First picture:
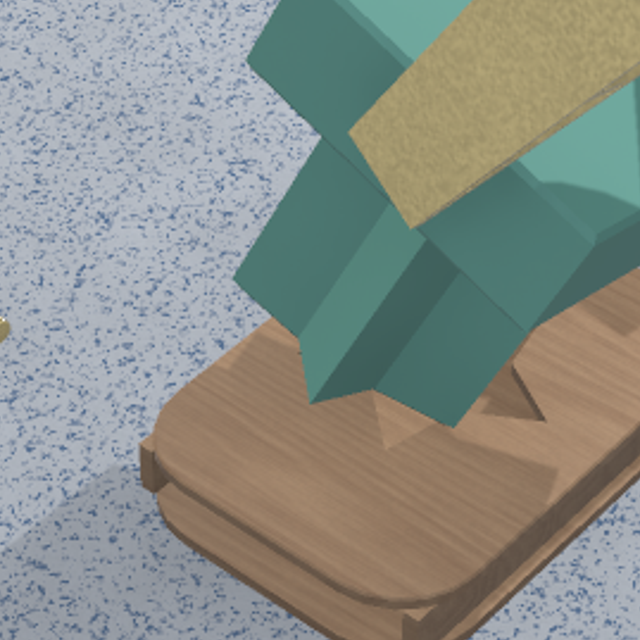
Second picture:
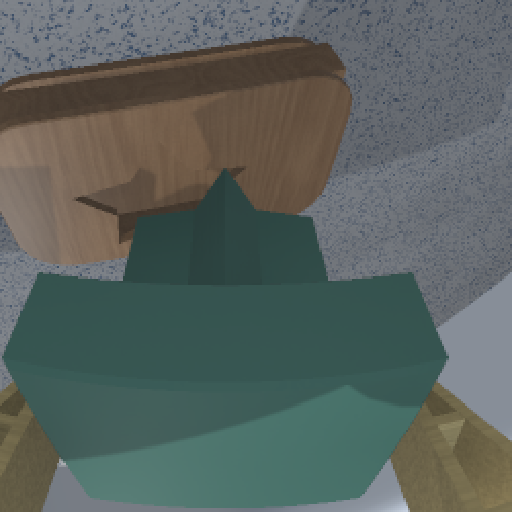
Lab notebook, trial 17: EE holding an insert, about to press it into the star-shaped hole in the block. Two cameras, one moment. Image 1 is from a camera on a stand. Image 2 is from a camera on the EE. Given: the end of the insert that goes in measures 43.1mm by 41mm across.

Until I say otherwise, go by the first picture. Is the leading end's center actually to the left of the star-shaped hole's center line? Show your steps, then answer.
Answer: Leading end at [353, 336], star-shaped hole at [435, 359]
Gap along the axis ≈ 10.7 mm
Pushed straight in, it lands at [352, 383]
Its miss has a component of 81.9 px to the left
Scale that way ≈ 6.03 px/mm
Offset = 81.9 / 6.03 = 13.6 mm
Final answer: Yes
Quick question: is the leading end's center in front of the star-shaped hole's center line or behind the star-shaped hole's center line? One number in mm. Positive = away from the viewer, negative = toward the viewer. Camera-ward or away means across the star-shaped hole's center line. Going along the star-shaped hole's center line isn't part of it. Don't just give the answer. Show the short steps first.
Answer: The first picture: leading end at [353, 336], star-shaped hole at [435, 359]
The second picture: leading end at [225, 236], star-shaped hole at [162, 199]
Let g be the gap along the axis, d the offset away from the first picture's camera, and s the offset to the right in the first picture
s ≈ -13.6 mm
In the first picture it looks 3.0 mm out along the axis: 0.73 g + 0.69 d + 0.02 s = 3.0
In the second picture it looks 12.7 mm across the axis (right is positive): -0.85 d - 0.53 s = 12.7
Solving: g = 10.6 mm, d = -6.5 mm
Final answer: -6.5
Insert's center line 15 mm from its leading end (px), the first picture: [397, 273]
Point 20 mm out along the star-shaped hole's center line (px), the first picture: [440, 269]
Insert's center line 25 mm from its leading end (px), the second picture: [225, 310]
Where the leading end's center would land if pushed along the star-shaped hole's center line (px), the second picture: [213, 203]
